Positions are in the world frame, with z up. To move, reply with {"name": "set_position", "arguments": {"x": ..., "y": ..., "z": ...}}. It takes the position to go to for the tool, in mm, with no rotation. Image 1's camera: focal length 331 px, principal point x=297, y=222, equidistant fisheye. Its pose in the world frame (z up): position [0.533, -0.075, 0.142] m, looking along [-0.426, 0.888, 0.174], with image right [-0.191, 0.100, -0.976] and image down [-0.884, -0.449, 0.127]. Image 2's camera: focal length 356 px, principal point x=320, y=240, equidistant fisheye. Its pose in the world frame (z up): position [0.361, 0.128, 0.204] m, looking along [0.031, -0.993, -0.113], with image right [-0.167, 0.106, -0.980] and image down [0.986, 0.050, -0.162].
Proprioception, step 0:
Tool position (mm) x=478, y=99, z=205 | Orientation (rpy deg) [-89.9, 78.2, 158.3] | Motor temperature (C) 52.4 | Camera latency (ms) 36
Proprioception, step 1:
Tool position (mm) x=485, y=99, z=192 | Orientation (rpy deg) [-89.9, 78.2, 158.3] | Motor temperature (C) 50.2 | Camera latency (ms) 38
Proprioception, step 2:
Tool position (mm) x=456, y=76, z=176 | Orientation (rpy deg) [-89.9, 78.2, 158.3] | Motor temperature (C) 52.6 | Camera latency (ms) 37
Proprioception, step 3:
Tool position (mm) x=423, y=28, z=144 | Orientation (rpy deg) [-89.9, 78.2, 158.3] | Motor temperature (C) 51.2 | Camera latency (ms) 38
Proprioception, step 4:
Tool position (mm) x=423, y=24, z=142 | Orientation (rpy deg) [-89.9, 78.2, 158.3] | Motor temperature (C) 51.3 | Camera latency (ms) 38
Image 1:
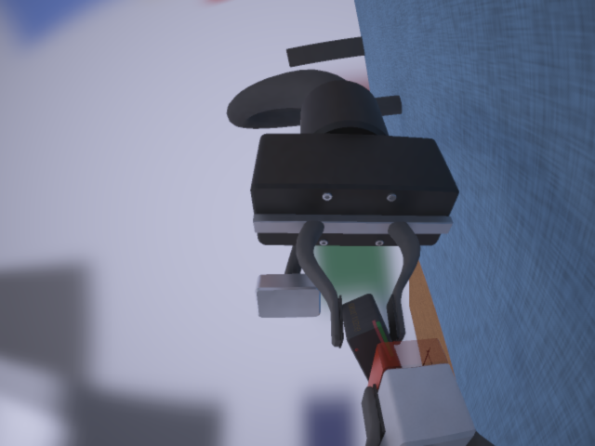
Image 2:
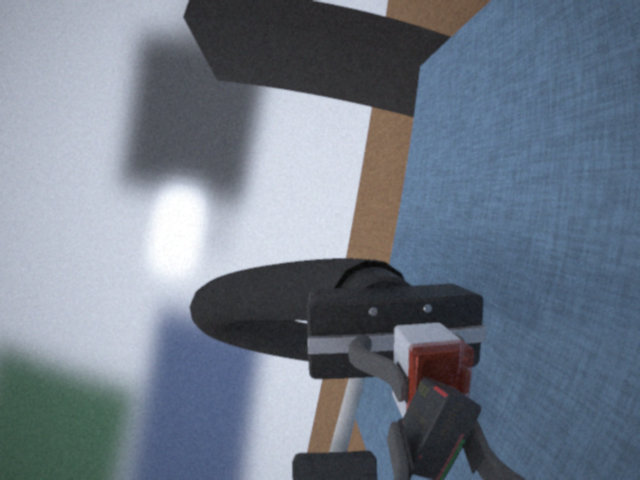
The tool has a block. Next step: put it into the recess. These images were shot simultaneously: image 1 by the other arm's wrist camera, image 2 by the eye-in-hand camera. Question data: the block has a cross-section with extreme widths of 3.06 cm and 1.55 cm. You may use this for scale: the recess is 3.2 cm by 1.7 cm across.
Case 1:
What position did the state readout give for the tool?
x=423, y=24, z=142
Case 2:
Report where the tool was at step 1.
x=485, y=99, z=192
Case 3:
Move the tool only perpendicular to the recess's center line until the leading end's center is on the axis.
{"name": "set_position", "arguments": {"x": 416, "y": 25, "z": 134}}
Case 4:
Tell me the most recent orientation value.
[-89.9, 78.2, 158.3]
